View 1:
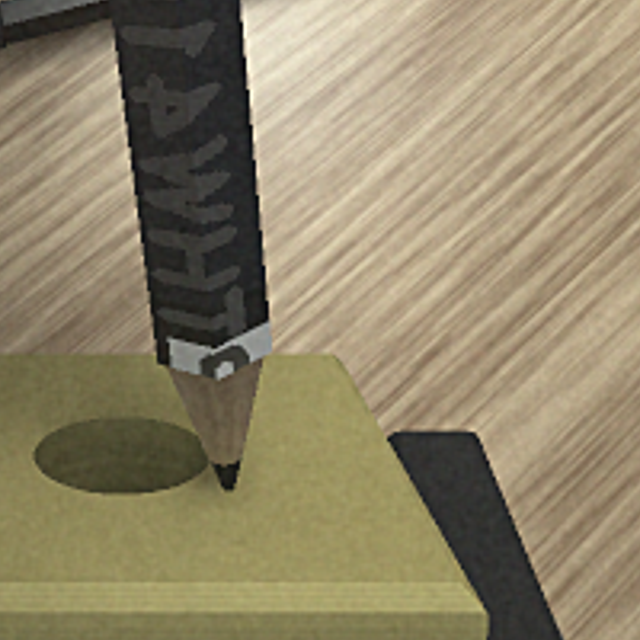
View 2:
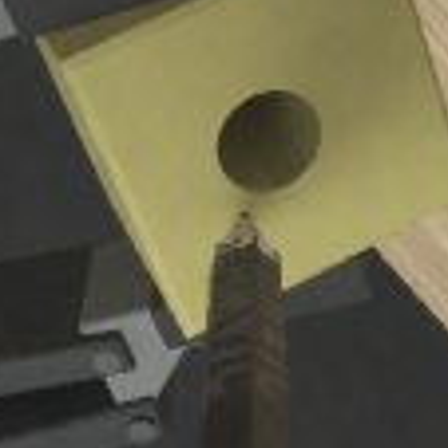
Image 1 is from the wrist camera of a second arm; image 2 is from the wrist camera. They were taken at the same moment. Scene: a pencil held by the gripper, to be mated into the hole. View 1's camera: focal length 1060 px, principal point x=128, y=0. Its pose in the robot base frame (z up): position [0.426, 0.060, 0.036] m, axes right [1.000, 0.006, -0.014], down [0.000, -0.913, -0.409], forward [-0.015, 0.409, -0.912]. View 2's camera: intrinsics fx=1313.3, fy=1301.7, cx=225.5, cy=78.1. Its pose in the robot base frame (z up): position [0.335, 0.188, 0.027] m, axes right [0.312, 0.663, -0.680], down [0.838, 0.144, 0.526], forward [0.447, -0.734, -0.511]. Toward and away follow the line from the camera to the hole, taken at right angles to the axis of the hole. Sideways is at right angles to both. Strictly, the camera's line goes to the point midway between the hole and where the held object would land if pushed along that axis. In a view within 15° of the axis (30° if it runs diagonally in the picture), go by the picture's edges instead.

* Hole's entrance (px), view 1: x=122, y=452
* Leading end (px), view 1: x=228, y=487
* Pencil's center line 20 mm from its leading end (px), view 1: x=204, y=272
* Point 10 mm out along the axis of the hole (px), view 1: x=122, y=337
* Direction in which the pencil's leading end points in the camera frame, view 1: [0.12, 0.94, 0.32]
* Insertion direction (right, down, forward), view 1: [0.00, 1.00, 0.01]
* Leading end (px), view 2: x=244, y=214
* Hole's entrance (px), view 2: x=269, y=142
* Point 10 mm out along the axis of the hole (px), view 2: x=296, y=172
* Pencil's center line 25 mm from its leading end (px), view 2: x=244, y=309
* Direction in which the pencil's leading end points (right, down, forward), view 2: [0.02, -0.36, 0.93]
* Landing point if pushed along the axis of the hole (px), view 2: x=244, y=213
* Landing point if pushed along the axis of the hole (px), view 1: x=228, y=491

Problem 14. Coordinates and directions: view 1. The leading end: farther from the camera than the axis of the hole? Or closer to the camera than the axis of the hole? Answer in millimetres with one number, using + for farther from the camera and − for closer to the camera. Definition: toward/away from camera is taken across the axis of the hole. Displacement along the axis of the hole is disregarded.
-6.6

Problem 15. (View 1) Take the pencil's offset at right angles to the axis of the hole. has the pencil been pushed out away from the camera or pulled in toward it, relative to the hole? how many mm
pulled in toward the camera, 6.6 mm

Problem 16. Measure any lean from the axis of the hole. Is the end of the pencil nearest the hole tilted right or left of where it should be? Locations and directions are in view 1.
right

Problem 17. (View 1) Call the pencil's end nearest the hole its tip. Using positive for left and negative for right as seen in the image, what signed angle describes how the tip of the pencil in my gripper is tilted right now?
-6°

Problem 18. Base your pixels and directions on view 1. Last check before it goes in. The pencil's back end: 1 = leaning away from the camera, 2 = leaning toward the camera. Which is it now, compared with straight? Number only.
2

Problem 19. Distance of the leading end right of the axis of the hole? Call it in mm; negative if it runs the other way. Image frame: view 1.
8.9

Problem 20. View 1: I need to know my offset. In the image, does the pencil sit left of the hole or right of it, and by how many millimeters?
Right of it, 8.9 mm

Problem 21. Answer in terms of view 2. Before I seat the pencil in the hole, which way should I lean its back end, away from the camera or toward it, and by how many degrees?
Away from the camera, by 12 degrees.

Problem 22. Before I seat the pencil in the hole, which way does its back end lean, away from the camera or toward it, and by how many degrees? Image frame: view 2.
Toward the camera, by 12 degrees.

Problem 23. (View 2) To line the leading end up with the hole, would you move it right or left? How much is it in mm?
9.0 mm right

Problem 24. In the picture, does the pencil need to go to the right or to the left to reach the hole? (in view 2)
It needs to go to the right.
